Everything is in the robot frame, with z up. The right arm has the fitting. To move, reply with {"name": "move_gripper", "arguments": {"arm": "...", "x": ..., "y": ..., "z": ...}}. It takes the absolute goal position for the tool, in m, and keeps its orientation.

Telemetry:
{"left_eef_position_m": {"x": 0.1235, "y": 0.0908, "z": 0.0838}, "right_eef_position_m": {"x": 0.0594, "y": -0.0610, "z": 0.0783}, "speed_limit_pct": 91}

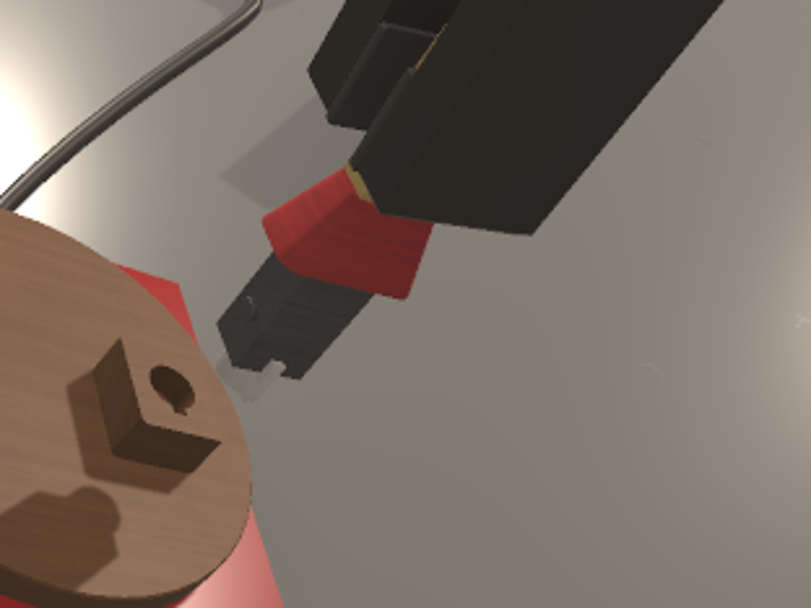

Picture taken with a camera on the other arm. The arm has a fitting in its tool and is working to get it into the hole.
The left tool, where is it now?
{"x": 0.1235, "y": 0.0908, "z": 0.0838}
